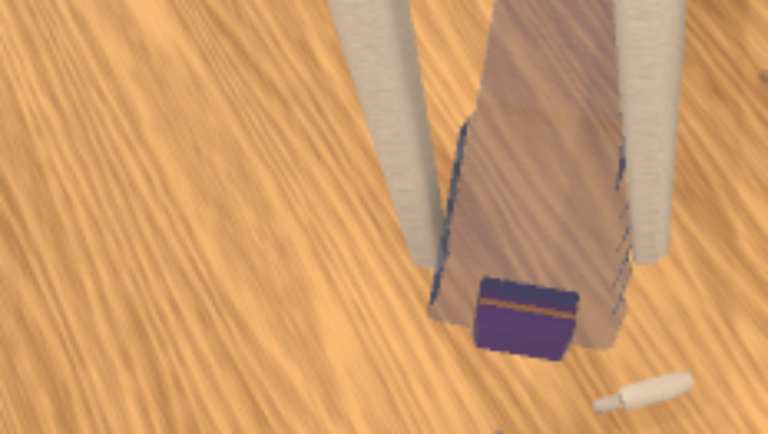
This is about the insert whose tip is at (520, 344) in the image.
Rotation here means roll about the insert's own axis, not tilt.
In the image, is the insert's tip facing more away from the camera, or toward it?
Toward
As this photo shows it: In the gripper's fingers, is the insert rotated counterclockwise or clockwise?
Clockwise
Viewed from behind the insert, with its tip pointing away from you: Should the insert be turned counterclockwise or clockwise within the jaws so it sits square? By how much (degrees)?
Clockwise, 19 degrees
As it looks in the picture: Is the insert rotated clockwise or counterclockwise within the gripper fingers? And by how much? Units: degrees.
Clockwise, 19 degrees
